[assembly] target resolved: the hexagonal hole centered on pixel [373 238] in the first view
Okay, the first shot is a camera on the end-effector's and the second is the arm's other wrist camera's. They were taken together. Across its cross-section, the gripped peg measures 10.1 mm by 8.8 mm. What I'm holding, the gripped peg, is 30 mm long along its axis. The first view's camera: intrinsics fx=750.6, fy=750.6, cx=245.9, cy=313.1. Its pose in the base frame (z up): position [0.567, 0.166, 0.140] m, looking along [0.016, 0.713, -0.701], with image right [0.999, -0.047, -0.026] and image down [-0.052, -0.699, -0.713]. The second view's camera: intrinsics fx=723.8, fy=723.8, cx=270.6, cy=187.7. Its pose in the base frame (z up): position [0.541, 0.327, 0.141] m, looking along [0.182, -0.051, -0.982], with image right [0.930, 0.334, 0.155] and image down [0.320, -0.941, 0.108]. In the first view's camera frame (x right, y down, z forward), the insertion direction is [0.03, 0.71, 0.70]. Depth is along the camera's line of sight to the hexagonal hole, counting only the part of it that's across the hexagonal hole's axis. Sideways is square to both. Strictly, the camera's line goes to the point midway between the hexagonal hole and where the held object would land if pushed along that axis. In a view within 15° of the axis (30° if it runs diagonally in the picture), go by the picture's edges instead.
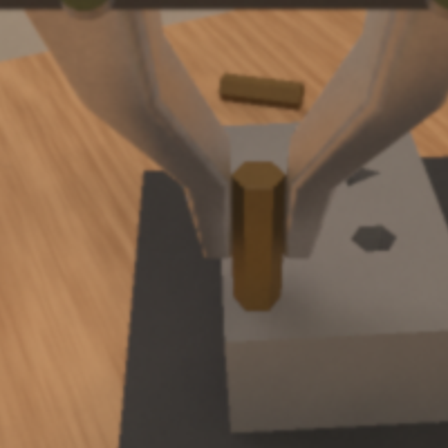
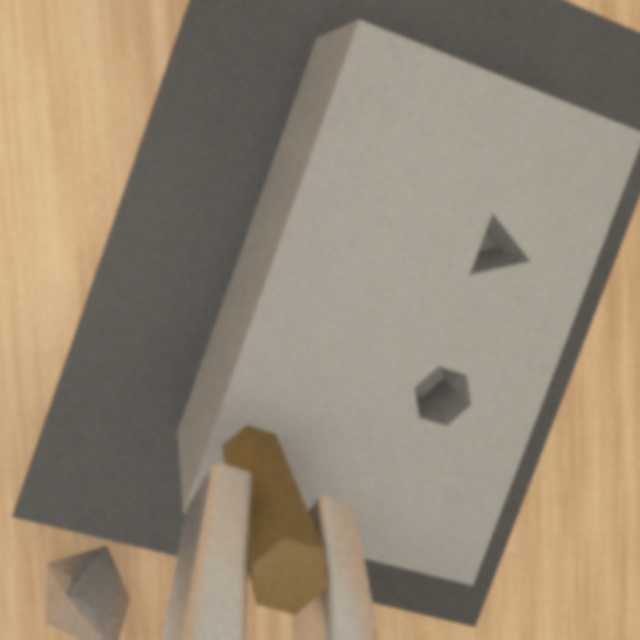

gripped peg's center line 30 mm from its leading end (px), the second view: (289, 575)
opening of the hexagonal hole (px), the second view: (443, 396)
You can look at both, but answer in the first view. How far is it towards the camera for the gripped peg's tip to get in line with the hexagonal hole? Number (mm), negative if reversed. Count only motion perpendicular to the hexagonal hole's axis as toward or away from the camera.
-21.5
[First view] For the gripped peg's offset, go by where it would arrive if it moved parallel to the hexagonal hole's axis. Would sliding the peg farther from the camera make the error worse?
No
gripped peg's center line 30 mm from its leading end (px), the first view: (258, 175)
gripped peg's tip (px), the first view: (257, 297)
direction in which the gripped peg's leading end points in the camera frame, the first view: [0.00, 0.71, 0.70]
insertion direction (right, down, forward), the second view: [-0.16, -0.11, 0.98]
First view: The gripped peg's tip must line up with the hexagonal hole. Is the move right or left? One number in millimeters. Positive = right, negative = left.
24.5
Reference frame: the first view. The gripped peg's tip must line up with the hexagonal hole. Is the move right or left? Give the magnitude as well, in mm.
right, 24.5 mm
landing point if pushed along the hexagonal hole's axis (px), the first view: (257, 297)
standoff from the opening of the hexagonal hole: 0.3 mm
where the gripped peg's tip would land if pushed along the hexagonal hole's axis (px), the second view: (250, 453)
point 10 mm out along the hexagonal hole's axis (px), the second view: (468, 422)
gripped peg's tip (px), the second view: (251, 453)
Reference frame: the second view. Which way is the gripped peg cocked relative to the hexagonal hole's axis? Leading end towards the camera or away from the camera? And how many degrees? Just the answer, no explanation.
towards, 1°
